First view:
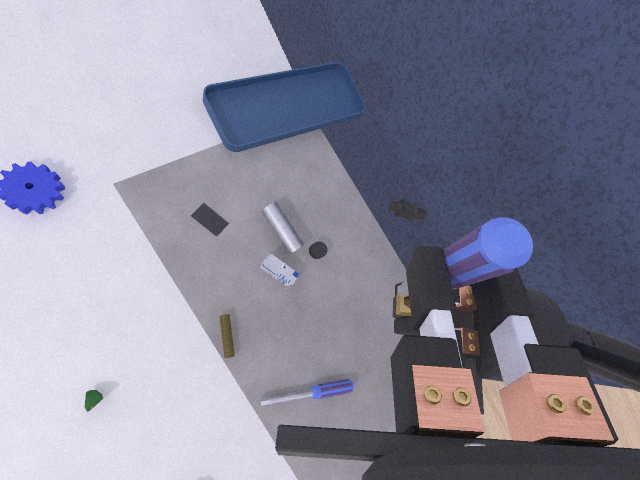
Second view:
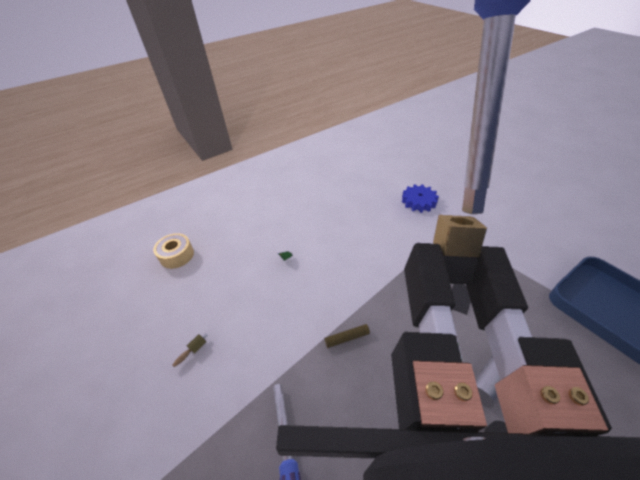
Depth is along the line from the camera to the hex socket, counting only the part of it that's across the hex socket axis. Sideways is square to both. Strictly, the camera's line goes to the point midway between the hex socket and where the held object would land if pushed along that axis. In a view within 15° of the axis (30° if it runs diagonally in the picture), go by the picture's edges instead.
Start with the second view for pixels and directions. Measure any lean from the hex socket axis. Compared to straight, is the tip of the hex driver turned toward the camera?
No
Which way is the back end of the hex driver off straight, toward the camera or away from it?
Toward the camera, by 5°.
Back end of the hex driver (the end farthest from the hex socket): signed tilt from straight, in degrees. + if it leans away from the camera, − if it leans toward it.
-5°
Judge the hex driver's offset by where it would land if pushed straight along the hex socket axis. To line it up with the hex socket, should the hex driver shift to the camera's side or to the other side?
the camera's side
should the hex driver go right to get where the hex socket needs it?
no
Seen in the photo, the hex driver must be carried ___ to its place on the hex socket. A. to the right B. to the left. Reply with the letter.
B
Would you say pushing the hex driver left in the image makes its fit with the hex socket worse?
No
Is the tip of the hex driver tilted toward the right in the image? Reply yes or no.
yes
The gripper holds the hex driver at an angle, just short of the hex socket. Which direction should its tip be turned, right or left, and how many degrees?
Left, 6 degrees
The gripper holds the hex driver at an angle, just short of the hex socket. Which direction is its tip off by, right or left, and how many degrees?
Right, 6 degrees
